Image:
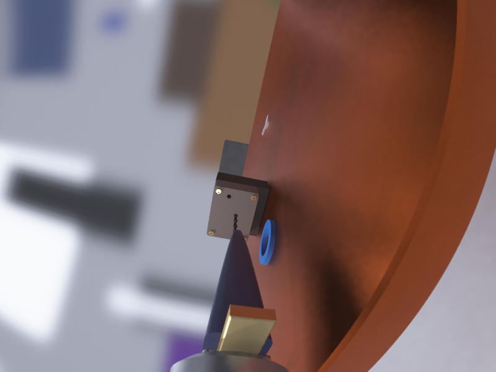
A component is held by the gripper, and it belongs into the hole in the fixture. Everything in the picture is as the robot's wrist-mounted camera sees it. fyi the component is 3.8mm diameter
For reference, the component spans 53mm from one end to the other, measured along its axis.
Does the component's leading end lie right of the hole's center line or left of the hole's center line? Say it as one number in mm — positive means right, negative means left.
8.6

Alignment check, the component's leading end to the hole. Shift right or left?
left

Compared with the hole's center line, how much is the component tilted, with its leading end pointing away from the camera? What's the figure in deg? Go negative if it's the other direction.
-1.3

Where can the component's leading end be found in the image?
[236, 214]

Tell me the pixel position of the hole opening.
[229, 196]

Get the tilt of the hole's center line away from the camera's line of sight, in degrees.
24.4 degrees

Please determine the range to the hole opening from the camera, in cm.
26.9 cm

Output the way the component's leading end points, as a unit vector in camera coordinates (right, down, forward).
[0.00, -0.40, 0.92]

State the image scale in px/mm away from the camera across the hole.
0.8

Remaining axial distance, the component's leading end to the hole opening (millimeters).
Unclear at this size: about 17 to 45 mm. A closer look would settle it.

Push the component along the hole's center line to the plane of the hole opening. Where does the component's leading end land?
[236, 198]

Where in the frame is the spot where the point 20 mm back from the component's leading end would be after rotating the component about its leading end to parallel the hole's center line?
[235, 225]
